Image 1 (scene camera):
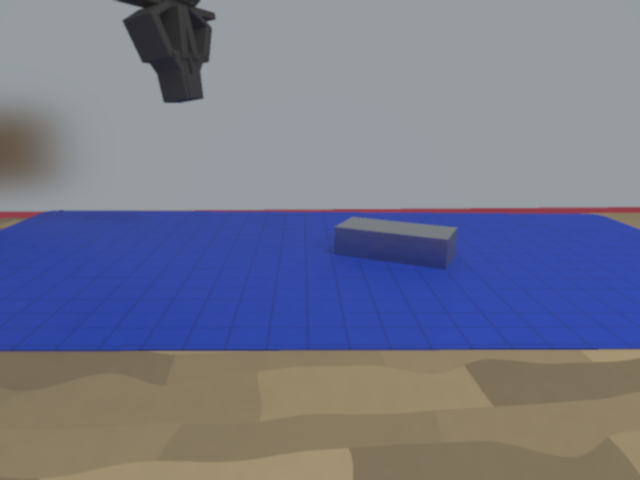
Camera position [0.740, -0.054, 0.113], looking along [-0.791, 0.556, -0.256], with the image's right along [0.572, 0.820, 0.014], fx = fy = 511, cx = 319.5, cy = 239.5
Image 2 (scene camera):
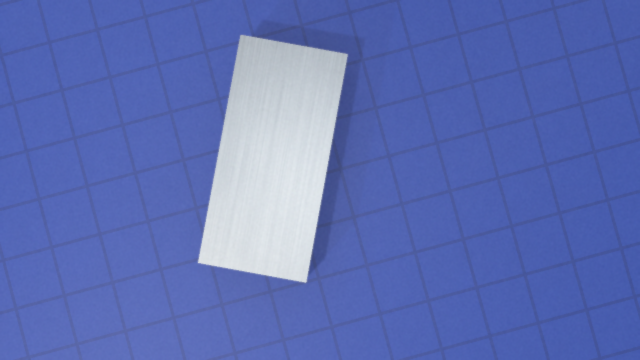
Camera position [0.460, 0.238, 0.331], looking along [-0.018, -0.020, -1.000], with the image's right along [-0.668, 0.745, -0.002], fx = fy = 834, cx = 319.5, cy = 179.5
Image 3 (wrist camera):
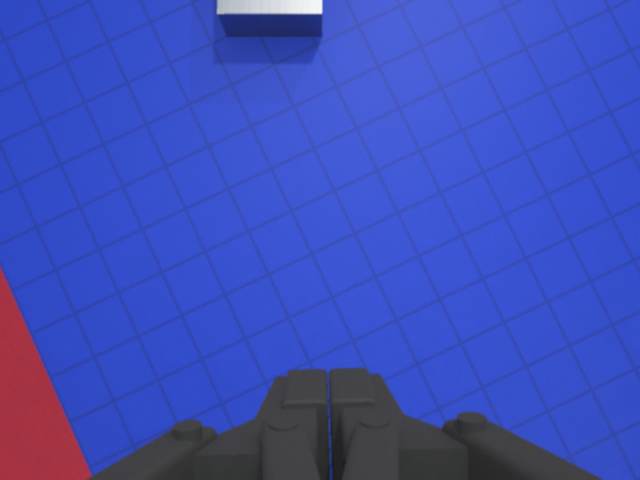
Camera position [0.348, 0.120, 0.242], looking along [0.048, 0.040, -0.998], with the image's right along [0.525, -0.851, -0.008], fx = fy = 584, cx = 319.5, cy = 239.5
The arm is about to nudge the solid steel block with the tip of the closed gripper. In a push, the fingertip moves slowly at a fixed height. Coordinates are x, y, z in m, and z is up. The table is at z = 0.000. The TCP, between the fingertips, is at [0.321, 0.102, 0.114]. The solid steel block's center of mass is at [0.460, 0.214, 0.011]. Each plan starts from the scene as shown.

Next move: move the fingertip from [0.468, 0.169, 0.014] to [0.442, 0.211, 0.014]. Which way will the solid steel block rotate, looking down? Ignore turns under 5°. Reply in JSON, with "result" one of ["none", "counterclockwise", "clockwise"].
{"result": "clockwise"}

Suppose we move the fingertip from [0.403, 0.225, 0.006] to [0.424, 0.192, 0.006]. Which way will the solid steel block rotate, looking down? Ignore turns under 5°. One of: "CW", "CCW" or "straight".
CCW

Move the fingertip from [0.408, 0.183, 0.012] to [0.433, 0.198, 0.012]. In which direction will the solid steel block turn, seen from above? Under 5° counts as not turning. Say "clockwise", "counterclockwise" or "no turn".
no turn

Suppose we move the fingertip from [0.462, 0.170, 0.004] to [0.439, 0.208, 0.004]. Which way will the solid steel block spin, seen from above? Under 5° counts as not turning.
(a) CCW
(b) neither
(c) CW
c

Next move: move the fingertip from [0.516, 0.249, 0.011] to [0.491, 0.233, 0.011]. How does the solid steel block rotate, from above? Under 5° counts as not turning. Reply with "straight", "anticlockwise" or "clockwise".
straight

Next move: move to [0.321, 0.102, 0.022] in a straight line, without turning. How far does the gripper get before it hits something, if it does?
All the way

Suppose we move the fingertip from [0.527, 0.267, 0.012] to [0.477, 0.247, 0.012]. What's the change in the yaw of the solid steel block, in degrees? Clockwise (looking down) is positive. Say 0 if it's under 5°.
-12

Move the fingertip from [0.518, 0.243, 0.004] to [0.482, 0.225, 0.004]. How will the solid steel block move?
It slides along with almost no turn.

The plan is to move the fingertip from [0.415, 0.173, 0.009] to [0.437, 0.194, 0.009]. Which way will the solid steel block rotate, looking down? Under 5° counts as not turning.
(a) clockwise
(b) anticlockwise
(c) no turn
c

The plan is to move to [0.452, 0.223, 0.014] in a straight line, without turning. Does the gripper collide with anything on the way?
Yes

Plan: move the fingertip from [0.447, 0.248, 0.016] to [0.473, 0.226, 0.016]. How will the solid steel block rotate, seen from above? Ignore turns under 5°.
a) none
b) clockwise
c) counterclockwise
b

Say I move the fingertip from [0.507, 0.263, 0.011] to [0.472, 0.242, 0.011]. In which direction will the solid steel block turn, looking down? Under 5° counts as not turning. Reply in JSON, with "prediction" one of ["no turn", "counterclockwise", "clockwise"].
{"prediction": "counterclockwise"}

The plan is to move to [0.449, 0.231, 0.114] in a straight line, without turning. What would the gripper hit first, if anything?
Nothing
